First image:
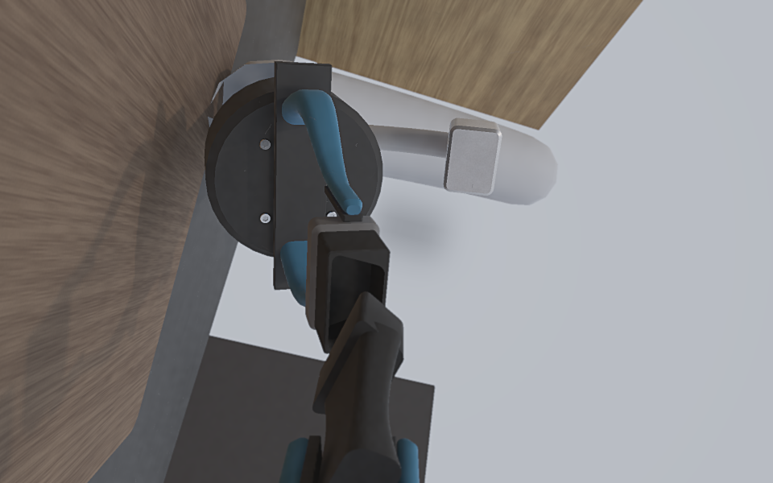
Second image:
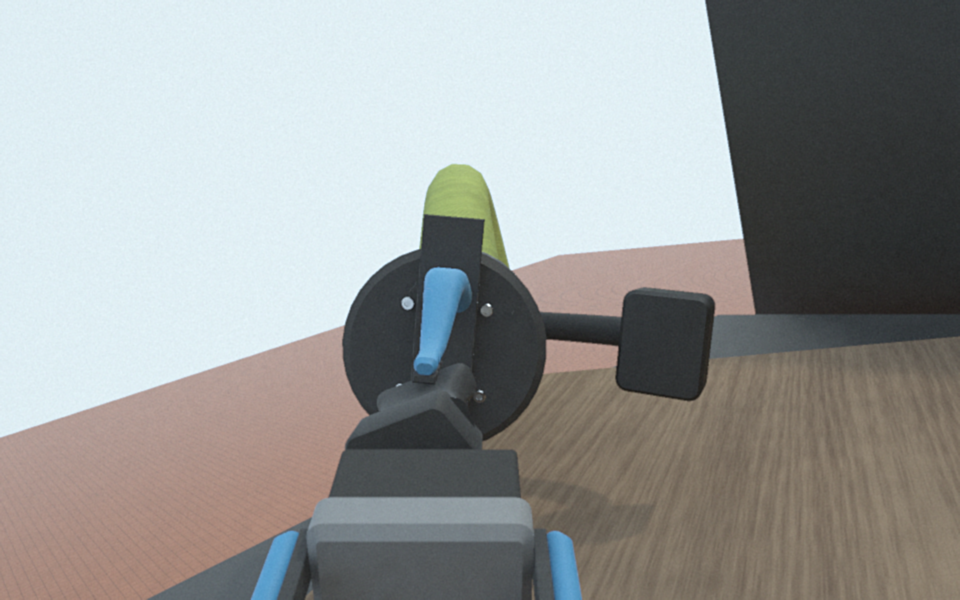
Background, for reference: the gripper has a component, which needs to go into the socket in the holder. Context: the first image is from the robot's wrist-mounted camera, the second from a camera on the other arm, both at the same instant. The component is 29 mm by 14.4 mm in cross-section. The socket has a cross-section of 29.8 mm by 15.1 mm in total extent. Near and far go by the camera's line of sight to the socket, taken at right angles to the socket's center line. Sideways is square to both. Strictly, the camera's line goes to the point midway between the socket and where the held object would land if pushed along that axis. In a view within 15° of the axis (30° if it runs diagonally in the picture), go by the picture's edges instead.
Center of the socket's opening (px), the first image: (356, 303)
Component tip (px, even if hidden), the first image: (364, 341)
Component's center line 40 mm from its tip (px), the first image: (353, 447)
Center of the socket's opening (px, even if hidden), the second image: (430, 487)
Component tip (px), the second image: (403, 455)
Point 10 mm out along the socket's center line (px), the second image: (433, 456)
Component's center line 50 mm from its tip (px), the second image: (425, 399)
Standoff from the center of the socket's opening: 10.4 mm
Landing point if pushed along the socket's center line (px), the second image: (398, 487)
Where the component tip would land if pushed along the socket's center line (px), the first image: (355, 322)

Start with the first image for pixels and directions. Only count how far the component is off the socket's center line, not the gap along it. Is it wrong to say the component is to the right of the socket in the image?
Yes

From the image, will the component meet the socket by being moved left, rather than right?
No

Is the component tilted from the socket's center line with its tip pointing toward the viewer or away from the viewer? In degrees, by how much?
Away, 9°

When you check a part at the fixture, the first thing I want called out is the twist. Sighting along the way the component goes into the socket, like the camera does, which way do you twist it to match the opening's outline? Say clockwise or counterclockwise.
counterclockwise

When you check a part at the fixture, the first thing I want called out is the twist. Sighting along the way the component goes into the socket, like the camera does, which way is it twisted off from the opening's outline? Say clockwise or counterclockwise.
clockwise

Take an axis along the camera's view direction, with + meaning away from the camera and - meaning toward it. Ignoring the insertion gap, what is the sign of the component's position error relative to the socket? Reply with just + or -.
+

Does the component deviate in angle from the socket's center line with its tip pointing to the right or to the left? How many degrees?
Right, 16°
